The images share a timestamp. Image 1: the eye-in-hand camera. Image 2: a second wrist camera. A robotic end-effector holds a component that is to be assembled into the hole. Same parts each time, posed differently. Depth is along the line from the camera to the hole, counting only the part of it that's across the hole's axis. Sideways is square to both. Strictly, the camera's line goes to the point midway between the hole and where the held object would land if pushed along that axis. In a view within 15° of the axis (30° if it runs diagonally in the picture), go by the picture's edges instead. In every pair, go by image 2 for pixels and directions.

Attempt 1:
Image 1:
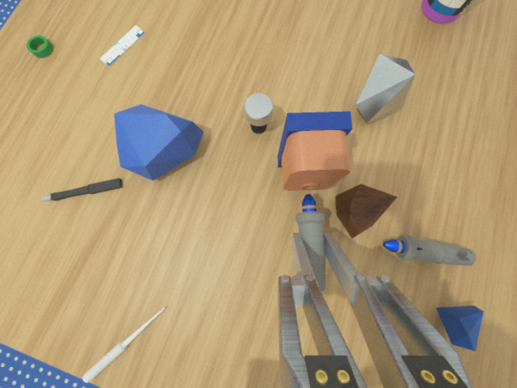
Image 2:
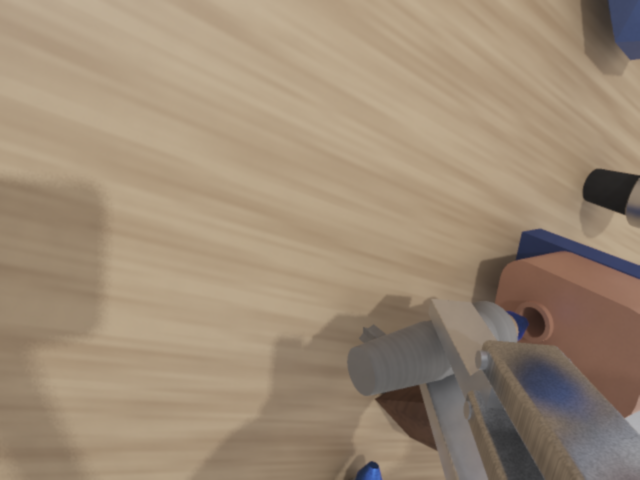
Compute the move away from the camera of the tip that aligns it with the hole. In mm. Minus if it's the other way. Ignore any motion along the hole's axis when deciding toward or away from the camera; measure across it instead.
1.6
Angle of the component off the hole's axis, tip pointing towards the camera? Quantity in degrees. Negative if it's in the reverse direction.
0.0
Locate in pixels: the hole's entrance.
(531, 322)
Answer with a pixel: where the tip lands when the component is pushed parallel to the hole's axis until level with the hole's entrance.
(533, 319)
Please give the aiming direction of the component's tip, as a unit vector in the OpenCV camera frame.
[0.87, -0.12, 0.49]

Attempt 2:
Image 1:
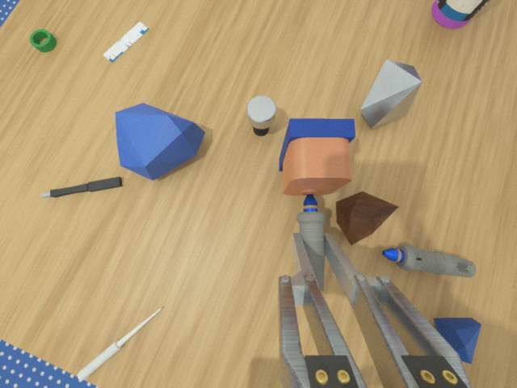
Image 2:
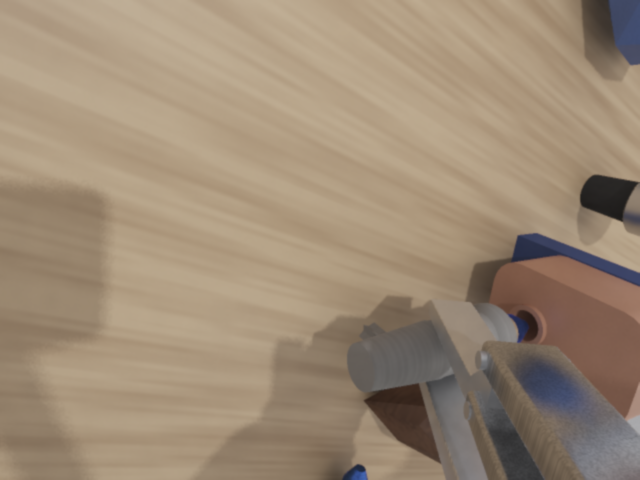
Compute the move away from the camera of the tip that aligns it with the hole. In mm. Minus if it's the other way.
0.0
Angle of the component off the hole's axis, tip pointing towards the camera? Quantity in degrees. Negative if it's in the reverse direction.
0.0
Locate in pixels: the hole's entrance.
(524, 325)
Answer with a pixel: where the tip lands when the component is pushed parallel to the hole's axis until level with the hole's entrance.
(524, 325)
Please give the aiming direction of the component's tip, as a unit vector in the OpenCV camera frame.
[0.87, -0.09, 0.49]
